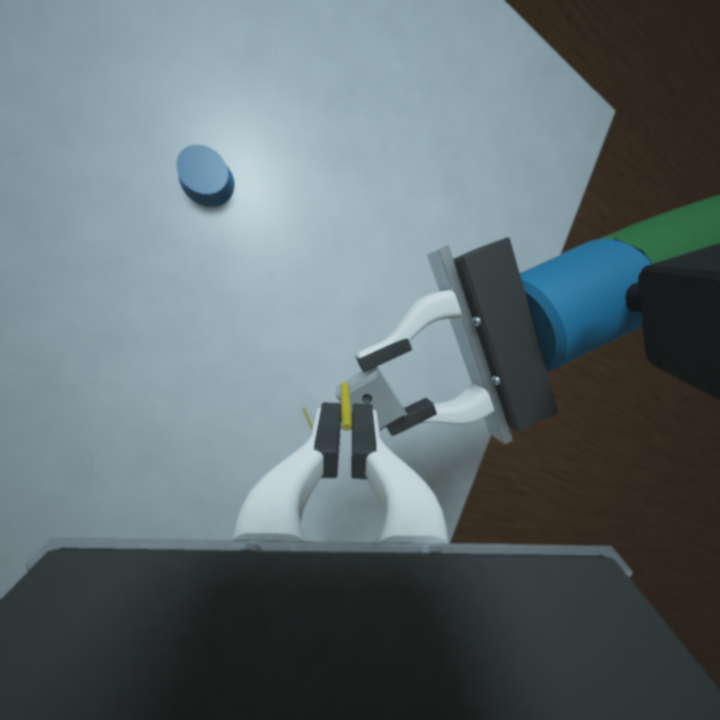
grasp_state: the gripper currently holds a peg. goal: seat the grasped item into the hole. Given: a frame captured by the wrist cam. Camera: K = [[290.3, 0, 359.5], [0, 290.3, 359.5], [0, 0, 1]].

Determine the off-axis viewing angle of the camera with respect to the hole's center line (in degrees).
22
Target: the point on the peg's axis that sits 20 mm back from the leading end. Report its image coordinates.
(345, 407)
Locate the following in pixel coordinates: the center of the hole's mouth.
(367, 398)
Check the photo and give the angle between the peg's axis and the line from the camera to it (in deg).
27
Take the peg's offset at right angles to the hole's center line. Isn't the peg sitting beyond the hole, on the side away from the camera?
No
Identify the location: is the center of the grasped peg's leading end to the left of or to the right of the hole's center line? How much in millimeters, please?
10.5 mm left
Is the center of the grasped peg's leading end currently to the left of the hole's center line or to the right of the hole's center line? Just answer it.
left
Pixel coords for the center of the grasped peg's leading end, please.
(344, 385)
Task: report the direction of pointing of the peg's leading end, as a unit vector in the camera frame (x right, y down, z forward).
[-0.07, -0.38, 0.92]
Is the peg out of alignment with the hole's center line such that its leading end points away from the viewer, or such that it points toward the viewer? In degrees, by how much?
8° toward
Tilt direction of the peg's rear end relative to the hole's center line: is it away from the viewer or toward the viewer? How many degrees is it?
8° away
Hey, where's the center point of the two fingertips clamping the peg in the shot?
(346, 414)
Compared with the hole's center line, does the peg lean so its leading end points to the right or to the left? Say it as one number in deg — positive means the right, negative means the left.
-1
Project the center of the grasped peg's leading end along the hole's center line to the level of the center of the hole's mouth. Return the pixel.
(344, 381)
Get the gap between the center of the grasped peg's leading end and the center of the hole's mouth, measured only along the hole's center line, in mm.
5.1
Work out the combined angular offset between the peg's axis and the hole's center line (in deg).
8
